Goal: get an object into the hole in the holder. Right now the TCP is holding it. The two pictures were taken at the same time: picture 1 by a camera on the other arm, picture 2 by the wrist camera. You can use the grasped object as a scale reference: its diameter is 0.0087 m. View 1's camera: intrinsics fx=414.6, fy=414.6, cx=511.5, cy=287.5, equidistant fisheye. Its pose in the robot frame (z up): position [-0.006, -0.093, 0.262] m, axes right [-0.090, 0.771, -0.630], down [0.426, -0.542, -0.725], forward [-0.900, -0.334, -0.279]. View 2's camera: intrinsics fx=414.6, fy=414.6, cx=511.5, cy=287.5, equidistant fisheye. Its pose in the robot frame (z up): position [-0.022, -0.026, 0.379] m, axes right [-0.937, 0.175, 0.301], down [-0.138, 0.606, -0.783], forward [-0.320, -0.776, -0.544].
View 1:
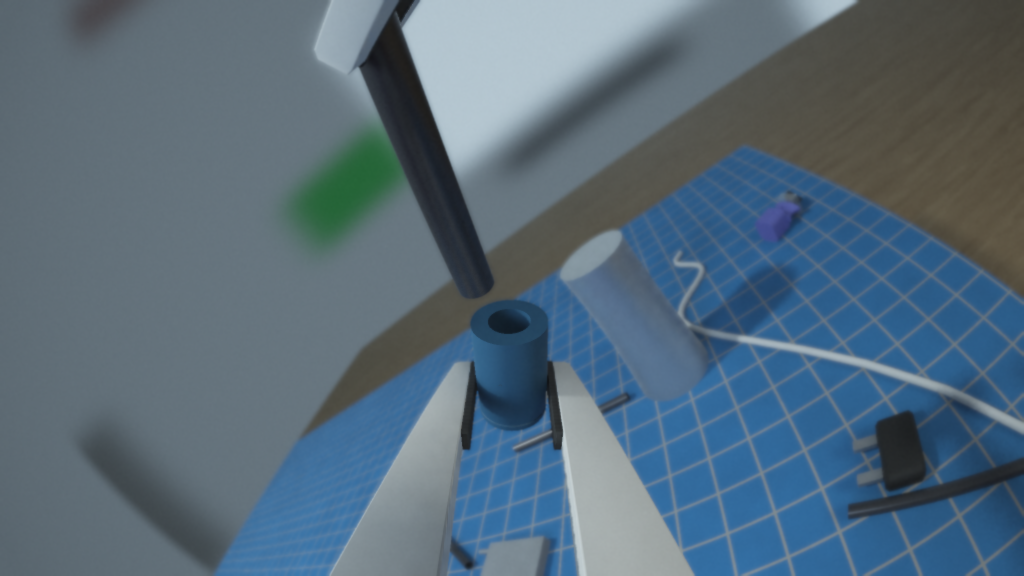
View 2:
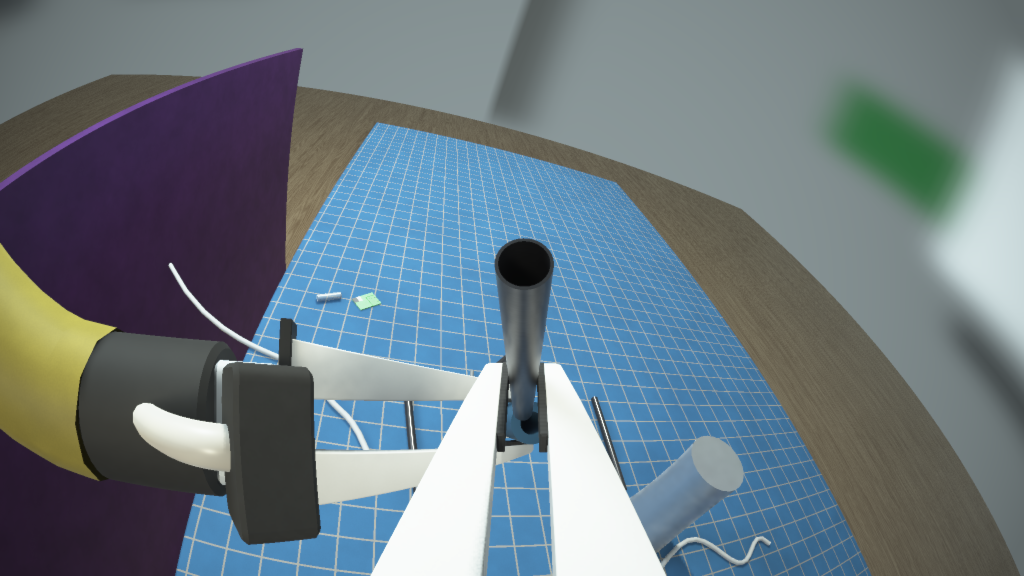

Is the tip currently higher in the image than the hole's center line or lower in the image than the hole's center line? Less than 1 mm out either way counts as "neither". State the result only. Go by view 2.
Higher

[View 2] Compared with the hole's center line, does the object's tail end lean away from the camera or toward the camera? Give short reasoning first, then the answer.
Tip at (522, 411)
50 mm back along its center line: (523, 386)
If it were straight, that would be at (563, 414)
The difference has a component of 41.4 px toward the camera
At about 2.89 px/mm, that's 41.4 / 2.89 = 14.3 mm
Its tail end leans asin(14.3 / 50) = 17° that way, so its tip points away from the camera
So: Toward

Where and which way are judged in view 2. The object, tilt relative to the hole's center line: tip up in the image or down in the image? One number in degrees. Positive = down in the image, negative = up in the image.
8

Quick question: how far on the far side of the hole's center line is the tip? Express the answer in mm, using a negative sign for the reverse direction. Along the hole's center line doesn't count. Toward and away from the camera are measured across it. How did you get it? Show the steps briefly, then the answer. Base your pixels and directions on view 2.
View 2: tip at (522, 411), hole at (531, 423)
View 1: tip at (476, 284), hole at (509, 320)
Let g be the gap along the axis, d the offset away from view 2's camera, and s the offset downward in view 2
s ≈ -5.1 mm
In view 2 it looks -5.0 mm out along the axis: 0.29 g + 0.95 d + 0.04 s = -5.0
In view 1 it looks 8.6 mm out along the axis: 0.81 g + 0.57 d - 0.13 s = 8.6
Solving: g = 17.0 mm, d = -10.2 mm
So: -10.2
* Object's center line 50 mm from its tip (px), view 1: (391, 77)
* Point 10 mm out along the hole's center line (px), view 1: (507, 289)
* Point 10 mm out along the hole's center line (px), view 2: (538, 424)
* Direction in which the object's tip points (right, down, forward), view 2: [0.02, 0.44, 0.90]
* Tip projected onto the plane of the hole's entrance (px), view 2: (513, 410)
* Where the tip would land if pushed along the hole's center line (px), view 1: (481, 342)

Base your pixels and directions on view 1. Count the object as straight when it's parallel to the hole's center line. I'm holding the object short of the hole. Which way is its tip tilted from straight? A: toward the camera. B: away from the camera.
B

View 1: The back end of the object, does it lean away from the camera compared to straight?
No
